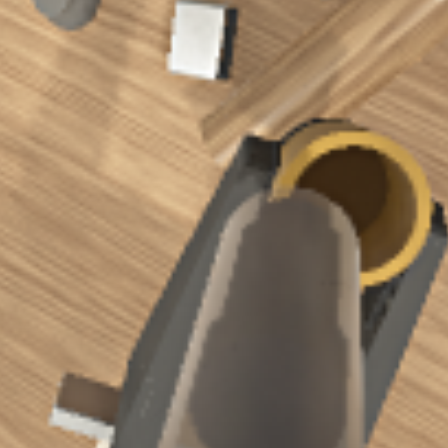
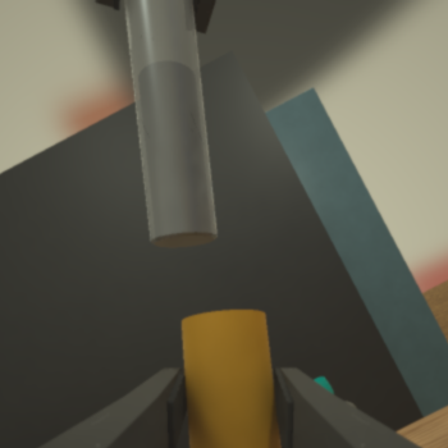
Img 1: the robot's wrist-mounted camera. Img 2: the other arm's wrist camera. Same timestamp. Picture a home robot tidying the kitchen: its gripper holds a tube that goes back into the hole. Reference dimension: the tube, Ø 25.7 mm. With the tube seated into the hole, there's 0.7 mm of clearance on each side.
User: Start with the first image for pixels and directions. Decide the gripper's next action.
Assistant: Swing the tube's back end 5 deg to the right and 12 deg toward the top of the picture, pivoting on its leading end. Move the tube 15 mm to the right and 4 mm toward the top of the picture. Then guide it straight in.
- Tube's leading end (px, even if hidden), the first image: (289,251)
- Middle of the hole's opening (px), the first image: (353,210)
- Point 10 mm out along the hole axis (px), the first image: (358,215)
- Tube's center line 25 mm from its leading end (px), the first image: (282,303)
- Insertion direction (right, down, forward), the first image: [-0.02, -0.16, 0.99]
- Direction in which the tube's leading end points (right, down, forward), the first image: [0.06, -0.36, 0.93]
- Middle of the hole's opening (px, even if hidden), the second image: (223,318)
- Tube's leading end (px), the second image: (184,241)
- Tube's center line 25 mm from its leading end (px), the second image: (177,177)
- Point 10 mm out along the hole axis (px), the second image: (221,294)
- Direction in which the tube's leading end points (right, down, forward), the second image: [0.10, 0.99, 0.02]
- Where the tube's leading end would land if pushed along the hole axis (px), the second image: (190,317)
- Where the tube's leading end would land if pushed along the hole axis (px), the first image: (283,230)
